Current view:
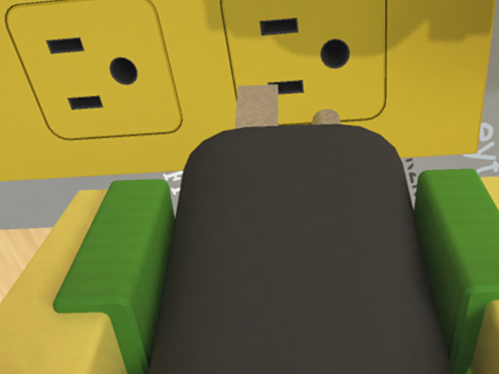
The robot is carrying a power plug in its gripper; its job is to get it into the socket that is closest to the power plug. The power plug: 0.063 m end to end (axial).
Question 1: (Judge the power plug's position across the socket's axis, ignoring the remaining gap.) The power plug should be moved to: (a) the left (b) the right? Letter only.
b

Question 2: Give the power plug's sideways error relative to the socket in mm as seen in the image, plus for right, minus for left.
-1 mm

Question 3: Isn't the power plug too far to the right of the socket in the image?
No

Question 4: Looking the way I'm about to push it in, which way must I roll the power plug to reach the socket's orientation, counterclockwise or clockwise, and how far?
Counterclockwise, 4.6°.

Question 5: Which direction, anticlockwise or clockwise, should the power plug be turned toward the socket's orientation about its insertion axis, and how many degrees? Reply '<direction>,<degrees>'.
anticlockwise,4.6

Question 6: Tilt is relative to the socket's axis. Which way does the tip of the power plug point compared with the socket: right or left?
Left

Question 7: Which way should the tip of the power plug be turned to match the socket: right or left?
Right

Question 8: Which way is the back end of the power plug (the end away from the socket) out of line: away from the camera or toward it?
Away from the camera

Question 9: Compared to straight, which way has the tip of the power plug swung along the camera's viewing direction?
Toward the camera

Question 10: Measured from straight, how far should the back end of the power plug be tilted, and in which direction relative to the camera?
8.5°, toward the camera

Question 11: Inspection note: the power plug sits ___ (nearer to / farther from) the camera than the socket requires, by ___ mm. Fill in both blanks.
Farther from, 1 mm
